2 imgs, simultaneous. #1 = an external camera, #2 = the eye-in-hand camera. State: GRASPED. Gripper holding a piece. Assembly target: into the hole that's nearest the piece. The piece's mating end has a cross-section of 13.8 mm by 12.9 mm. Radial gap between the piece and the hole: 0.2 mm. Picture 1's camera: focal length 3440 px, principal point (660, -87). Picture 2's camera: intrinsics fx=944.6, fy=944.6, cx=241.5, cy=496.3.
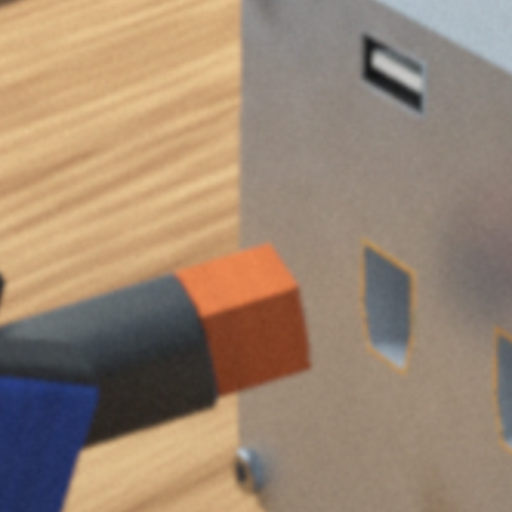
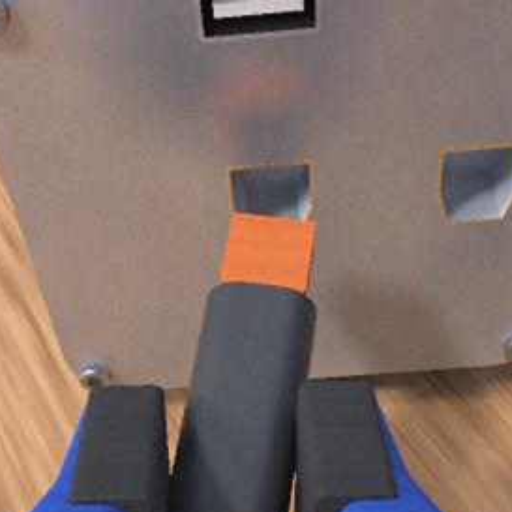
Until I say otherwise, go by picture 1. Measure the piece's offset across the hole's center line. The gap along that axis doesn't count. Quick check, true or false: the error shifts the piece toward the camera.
True
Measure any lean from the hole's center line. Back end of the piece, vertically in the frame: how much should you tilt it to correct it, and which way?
6°, up
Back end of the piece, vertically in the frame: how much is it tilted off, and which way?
6°, down
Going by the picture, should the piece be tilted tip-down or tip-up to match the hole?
tip-down
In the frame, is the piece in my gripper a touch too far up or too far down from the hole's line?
up
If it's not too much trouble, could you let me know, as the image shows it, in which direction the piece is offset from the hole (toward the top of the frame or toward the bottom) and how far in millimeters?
Toward the top of the frame, 2.3 mm
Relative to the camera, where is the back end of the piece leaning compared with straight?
Away from the camera
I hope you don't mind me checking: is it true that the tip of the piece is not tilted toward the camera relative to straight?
No
